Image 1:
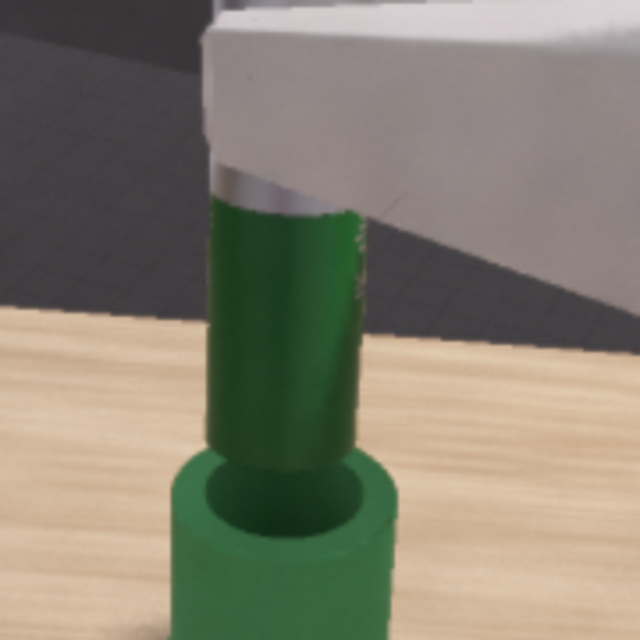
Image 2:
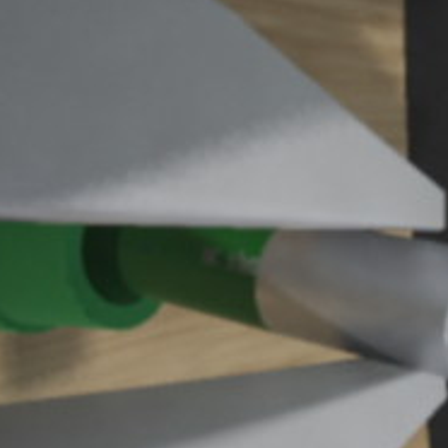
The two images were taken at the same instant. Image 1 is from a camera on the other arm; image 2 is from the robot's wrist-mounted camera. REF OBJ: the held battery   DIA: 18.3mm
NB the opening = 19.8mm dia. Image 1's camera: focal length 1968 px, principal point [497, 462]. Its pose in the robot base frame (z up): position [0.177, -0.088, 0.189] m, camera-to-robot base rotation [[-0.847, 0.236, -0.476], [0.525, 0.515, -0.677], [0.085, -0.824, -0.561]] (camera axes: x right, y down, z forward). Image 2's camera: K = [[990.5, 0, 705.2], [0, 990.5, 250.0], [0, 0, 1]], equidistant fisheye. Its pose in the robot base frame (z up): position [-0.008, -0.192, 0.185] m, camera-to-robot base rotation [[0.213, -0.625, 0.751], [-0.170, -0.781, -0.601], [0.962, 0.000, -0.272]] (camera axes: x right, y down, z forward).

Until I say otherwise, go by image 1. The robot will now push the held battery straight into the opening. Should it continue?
No. Tilt the held battery's back end 9° toward the viewer, pivoting on its leading end. Move the held battery 0.7 mm to the right and 0.8 mm away from the viewer. Then guide it straight in.
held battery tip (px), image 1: [280, 441]
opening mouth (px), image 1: [285, 491]
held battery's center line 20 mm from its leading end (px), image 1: [286, 286]
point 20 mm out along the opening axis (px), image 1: [289, 353]
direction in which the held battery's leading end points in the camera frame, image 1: [-0.08, 0.90, 0.42]
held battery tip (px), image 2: [155, 243]
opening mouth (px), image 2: [123, 249]
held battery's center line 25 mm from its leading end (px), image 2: [261, 269]
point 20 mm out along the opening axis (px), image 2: [200, 249]
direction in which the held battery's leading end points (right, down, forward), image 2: [-0.96, -0.16, 0.25]
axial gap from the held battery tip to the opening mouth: 8.0 mm
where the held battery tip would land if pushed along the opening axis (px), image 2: [125, 244]
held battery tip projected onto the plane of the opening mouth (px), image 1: [279, 495]
